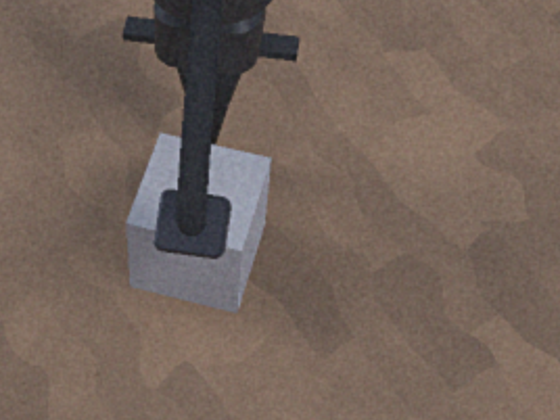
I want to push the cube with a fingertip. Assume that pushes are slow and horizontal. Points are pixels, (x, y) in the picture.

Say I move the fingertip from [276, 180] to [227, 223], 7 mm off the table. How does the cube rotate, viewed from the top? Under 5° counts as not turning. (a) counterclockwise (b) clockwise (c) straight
c
